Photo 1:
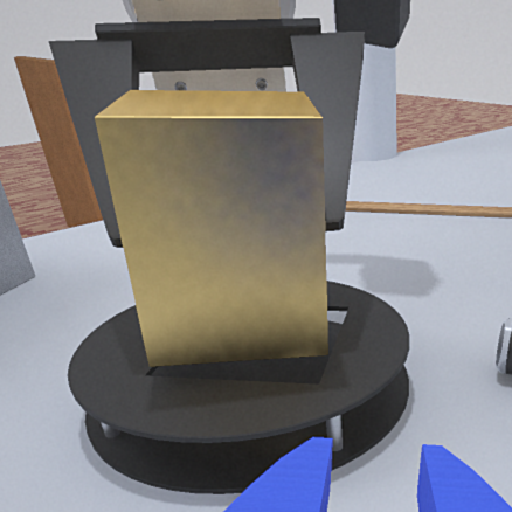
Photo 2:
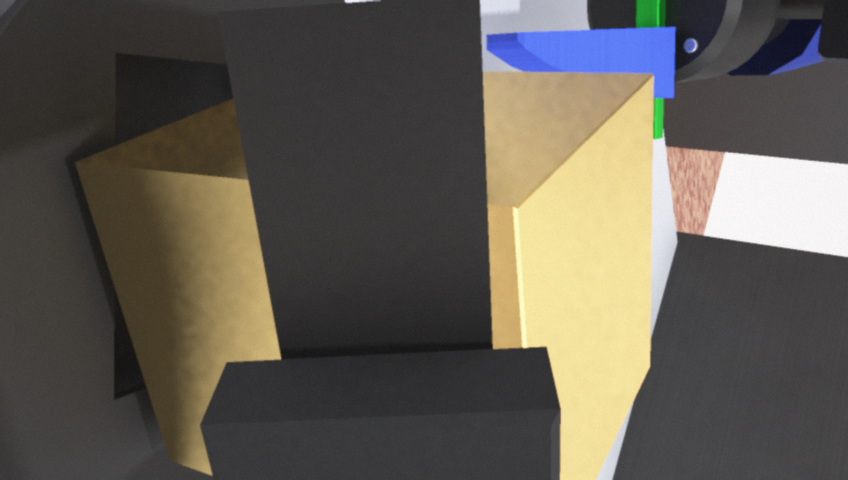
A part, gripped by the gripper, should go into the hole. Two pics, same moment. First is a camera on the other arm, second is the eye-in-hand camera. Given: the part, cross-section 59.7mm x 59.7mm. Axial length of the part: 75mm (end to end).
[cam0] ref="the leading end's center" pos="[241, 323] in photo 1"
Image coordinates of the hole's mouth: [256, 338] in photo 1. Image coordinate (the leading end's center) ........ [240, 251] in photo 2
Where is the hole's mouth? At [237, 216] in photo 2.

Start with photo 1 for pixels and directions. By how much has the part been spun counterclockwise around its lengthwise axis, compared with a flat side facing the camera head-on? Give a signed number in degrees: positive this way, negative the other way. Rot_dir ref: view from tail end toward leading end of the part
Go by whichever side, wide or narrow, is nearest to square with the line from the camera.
-3

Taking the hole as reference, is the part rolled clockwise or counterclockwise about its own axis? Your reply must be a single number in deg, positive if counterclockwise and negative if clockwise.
+18

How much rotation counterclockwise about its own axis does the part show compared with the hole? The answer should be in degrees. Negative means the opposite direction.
+18

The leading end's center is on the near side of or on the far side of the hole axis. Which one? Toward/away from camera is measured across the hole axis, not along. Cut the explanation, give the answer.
far side

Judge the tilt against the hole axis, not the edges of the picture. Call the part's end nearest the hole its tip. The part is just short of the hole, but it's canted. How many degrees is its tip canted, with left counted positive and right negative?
+3°

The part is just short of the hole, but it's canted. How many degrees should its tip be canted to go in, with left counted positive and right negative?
-3°

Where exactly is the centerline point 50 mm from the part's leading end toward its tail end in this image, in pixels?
[225, 186]

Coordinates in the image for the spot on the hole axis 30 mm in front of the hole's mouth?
[244, 261]

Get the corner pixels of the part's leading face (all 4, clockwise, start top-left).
[167, 296], [312, 289], [328, 355], [149, 367]

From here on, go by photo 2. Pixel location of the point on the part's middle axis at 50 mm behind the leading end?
[460, 287]

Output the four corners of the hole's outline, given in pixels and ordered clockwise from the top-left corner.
[115, 52], [331, 75], [318, 325], [113, 400]

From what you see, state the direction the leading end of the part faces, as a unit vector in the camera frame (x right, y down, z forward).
[-0.87, -0.12, 0.48]

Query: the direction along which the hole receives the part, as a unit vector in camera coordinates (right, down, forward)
[-0.87, -0.16, 0.46]

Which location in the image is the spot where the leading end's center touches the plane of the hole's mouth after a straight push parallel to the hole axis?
[225, 248]

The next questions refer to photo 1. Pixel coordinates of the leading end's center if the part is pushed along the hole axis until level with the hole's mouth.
[243, 333]
